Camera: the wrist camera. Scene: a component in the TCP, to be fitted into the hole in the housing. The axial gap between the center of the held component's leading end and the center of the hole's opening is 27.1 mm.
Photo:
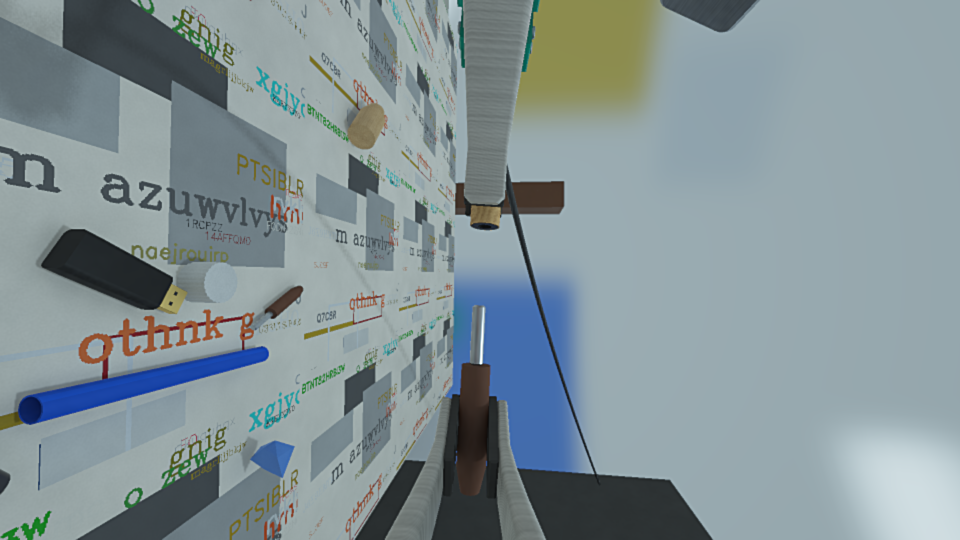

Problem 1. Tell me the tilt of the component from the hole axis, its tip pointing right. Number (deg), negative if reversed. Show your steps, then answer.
Tip at (479, 305)
50 mm back along its center line: (470, 475)
If it were straight, that would be at (466, 479)
The difference has a component of 3.3 px right
At about 3.44 px/mm, that's 3.3 / 3.44 = 1.0 mm
Its back end leans asin(1.0 / 50) = 1° that way, so its tip points left
Final answer: -1
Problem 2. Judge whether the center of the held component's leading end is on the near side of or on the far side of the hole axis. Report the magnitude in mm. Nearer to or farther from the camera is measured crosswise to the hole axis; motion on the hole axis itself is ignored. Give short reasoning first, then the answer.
Tip at (479, 305), hole at (484, 226)
Gap along the axis ≈ 27.1 mm
Pushed straight in, it lands at (485, 220)
Its miss has a component of 6.3 px to the near side
Scale that way ≈ 0.84 px/mm
Offset = 6.3 / 0.84 = 7.5 mm
Final answer: near side, 7.5 mm
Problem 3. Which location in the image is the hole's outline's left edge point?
(477, 226)
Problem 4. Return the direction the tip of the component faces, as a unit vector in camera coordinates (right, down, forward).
[0.05, -0.99, 0.10]
